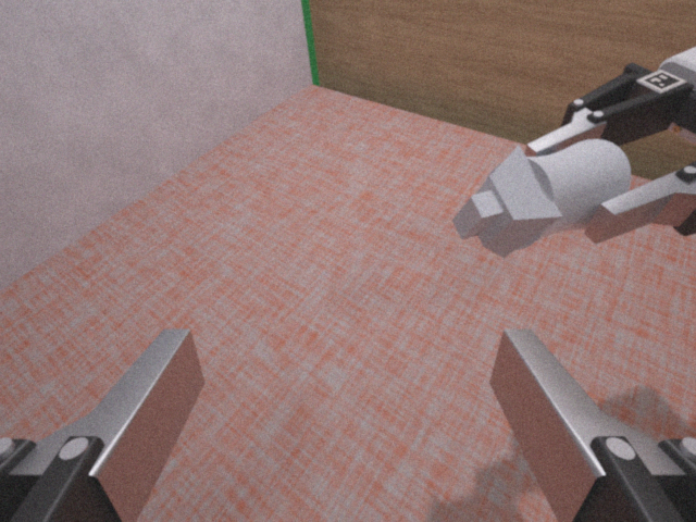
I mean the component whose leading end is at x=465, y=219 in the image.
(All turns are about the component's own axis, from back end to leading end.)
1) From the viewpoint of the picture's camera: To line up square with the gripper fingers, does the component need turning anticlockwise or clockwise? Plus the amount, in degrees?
18° anticlockwise
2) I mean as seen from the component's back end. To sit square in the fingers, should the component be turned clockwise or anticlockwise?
clockwise
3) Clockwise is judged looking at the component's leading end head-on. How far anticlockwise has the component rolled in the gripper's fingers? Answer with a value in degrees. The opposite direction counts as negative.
-18
